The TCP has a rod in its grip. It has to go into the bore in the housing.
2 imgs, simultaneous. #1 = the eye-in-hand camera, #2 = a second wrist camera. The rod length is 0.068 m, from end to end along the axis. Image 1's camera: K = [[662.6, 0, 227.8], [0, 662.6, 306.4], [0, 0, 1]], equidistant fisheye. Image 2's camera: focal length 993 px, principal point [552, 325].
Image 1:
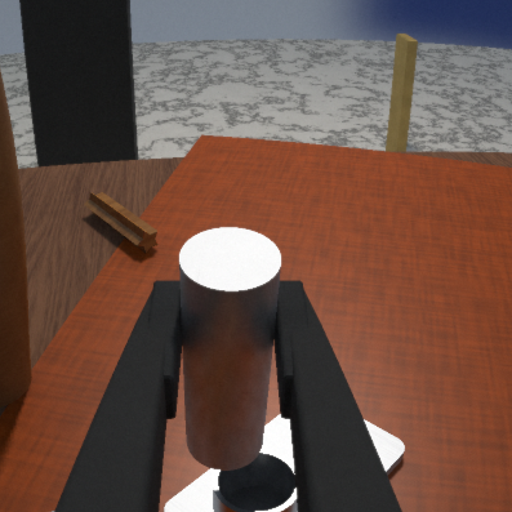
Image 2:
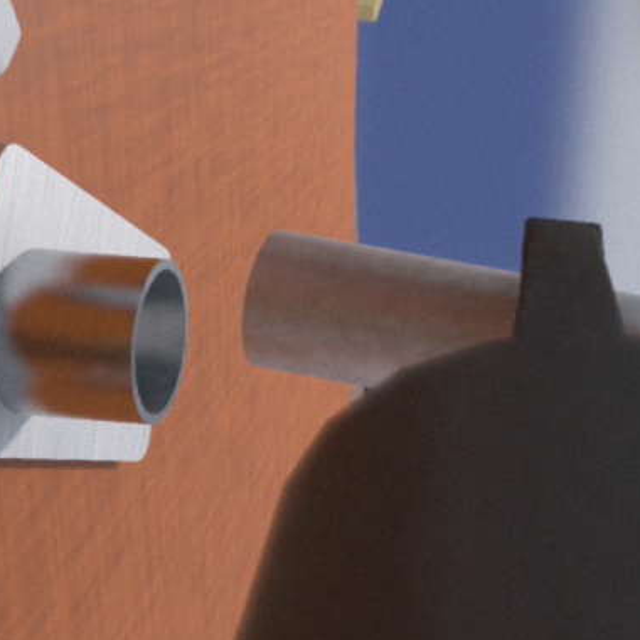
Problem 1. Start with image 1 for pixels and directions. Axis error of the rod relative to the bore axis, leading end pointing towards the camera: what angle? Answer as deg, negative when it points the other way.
-8
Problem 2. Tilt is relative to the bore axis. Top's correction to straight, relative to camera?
8° away from the camera.
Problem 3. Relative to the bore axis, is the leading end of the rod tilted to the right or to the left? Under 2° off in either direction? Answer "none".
none
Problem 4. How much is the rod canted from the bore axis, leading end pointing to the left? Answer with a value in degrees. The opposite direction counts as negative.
1
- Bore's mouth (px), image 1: [256, 480]
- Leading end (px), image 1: [224, 438]
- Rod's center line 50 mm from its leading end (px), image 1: [228, 315]
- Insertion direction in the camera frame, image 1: [0.00, 0.83, 0.56]
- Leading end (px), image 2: [269, 298]
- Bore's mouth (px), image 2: [162, 341]
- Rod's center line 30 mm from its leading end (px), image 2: [447, 331]
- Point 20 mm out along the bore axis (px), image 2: [282, 351]
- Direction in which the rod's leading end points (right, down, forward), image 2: [-0.98, -0.18, 0.05]
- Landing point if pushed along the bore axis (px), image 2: [156, 288]
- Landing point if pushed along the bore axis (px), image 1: [225, 478]
